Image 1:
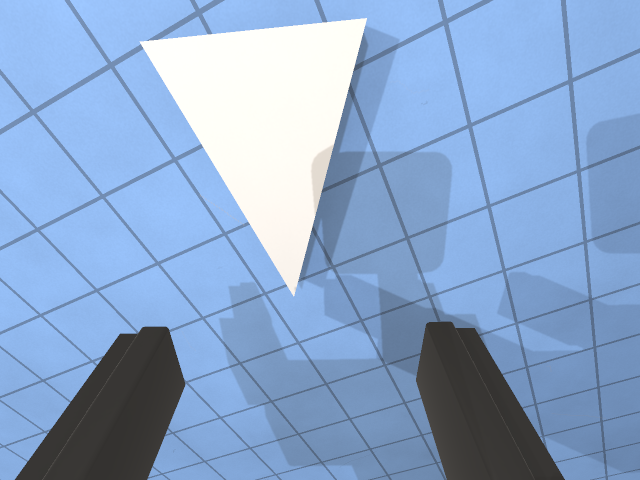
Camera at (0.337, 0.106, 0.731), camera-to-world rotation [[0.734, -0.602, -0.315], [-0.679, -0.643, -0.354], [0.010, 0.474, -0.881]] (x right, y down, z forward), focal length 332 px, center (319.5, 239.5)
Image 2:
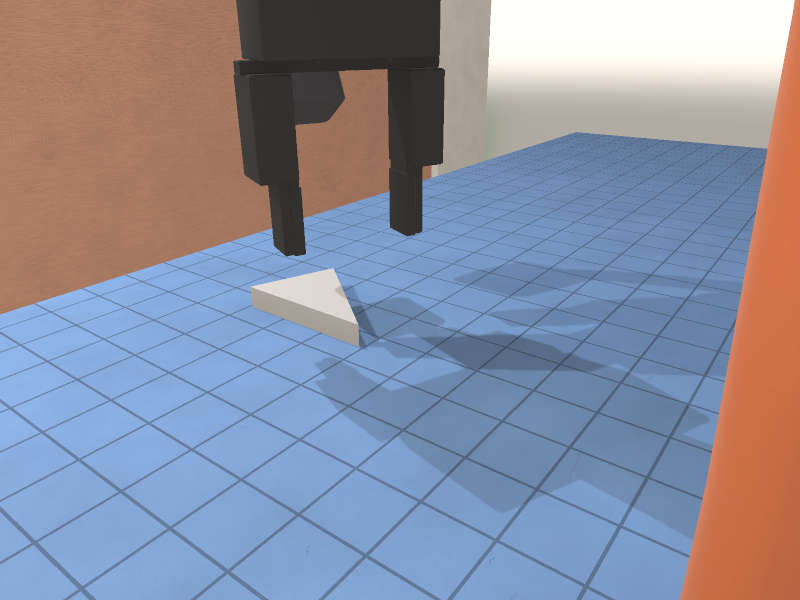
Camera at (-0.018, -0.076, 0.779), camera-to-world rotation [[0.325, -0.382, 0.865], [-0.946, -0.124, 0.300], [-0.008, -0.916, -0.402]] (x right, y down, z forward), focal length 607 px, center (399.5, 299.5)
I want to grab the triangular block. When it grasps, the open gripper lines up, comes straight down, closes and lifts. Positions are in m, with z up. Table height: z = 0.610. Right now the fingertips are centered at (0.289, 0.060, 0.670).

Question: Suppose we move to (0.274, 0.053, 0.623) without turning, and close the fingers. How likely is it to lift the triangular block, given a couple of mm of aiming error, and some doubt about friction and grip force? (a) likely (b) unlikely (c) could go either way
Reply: c

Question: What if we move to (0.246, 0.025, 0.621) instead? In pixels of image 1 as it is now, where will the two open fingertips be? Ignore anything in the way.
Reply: (224, 359) and (358, 356)
